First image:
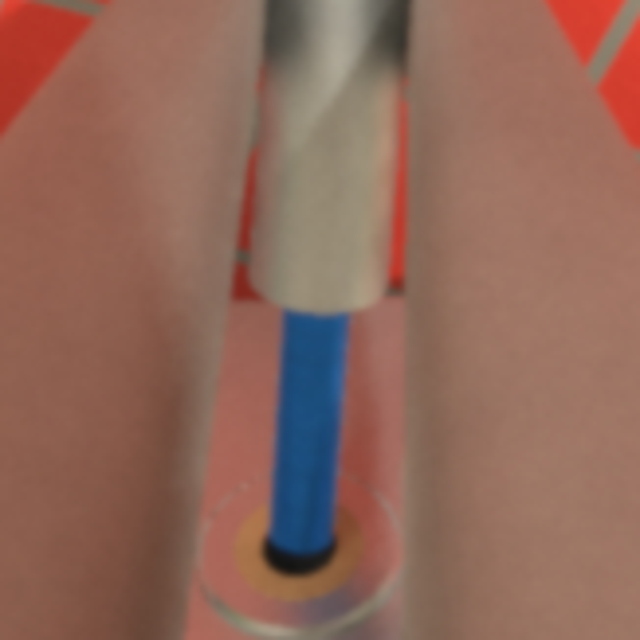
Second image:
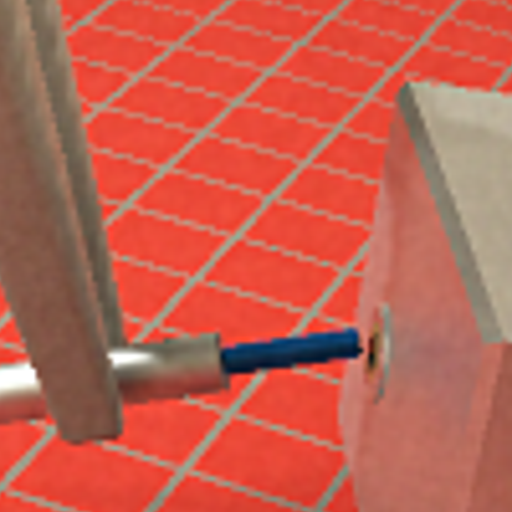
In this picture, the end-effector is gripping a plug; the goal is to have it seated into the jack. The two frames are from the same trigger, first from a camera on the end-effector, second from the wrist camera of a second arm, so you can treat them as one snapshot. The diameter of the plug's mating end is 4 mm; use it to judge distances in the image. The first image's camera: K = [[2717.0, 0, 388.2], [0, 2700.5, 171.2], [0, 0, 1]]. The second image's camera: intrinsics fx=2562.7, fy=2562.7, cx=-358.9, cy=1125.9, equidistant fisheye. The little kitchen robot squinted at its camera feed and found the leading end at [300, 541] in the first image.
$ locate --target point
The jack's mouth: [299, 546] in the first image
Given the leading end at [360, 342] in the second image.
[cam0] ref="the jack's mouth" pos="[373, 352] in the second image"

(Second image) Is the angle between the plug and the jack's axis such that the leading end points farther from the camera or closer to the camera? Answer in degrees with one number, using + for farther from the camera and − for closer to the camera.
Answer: -16
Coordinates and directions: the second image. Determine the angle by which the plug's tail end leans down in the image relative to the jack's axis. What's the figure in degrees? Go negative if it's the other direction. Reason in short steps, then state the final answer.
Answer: Leading end at [360, 342]
30 mm back along its center line: [132, 374]
If it were straight, that would be at [127, 316]
The difference has a component of 58.2 px down in the image
At about 7.73 px/mm, that's 58.2 / 7.73 = 7.5 mm
Its tail end leans asin(7.5 / 30) = 14° that way, so its leading end points up in the image
Answer: 14
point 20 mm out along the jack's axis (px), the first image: [266, 334]
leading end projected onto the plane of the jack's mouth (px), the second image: [374, 344]
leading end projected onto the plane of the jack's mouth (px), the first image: [303, 560]
